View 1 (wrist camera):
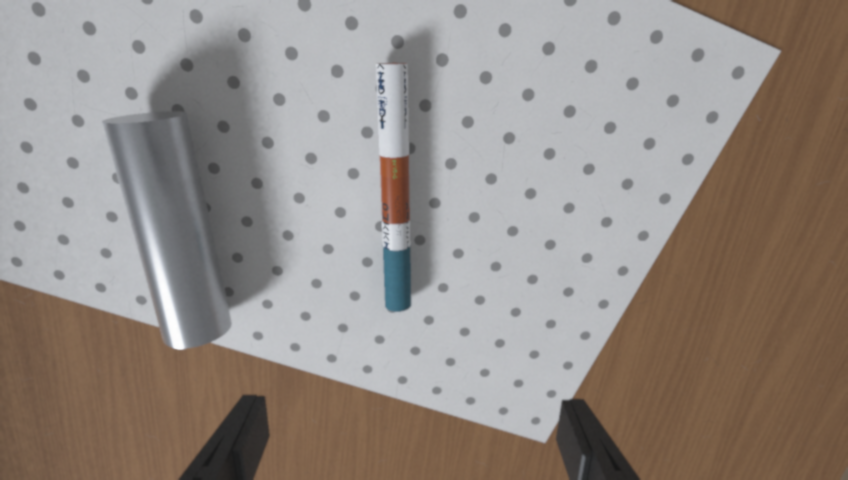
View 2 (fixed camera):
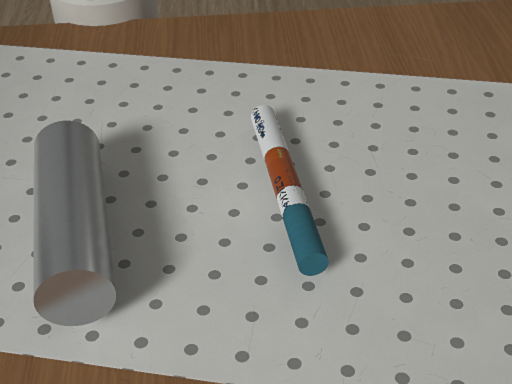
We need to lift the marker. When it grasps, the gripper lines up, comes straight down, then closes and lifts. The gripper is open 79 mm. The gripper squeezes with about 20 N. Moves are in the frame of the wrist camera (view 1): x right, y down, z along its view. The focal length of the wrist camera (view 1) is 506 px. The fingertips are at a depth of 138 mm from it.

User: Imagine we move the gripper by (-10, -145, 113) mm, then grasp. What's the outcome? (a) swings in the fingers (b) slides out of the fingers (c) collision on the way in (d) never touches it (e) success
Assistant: d

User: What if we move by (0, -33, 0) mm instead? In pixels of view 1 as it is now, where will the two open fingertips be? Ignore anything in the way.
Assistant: (269, 292) and (559, 297)

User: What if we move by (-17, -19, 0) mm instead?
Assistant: (206, 343) and (497, 347)

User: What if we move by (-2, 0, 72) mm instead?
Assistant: (317, 354) and (507, 357)

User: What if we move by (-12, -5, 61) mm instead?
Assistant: (285, 348) and (486, 351)
